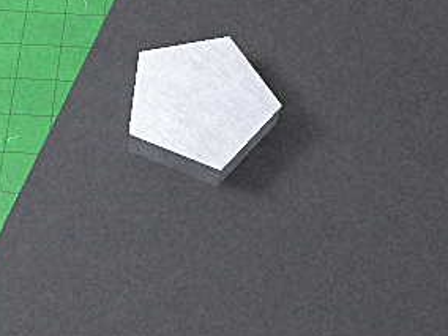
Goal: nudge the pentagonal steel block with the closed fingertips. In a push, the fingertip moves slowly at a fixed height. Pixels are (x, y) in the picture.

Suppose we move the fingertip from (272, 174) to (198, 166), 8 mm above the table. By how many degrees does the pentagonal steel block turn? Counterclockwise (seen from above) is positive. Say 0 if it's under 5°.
-26
